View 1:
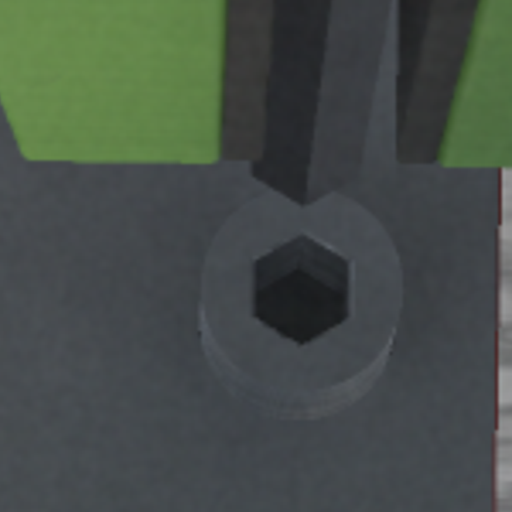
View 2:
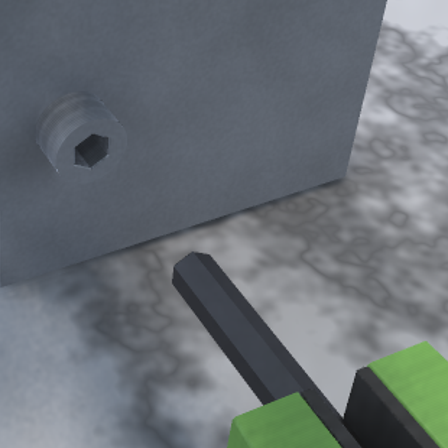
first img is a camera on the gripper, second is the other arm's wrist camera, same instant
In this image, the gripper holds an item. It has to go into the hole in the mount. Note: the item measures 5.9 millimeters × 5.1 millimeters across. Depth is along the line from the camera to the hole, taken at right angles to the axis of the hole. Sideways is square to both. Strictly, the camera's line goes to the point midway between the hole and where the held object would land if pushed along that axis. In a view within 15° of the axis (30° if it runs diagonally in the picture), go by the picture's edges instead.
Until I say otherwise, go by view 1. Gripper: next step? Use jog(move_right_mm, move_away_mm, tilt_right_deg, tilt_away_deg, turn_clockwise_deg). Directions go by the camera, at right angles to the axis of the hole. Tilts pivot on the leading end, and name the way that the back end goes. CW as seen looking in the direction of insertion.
jog(0.9, 0.3, 0, 0, 0)
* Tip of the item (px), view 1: (304, 147)
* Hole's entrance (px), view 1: (302, 288)
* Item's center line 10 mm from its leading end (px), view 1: (313, 74)
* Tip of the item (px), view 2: (189, 266)
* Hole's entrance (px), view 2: (91, 151)
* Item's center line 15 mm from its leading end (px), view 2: (258, 355)
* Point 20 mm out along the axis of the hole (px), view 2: (162, 243)
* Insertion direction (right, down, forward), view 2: [-0.40, -0.54, 0.74]
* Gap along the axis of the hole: 25.1 mm
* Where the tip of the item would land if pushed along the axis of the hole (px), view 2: (97, 149)
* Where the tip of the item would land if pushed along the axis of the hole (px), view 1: (286, 291)
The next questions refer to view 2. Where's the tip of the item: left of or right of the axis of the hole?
Right
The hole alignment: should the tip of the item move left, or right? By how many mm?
Left, 0.8 mm
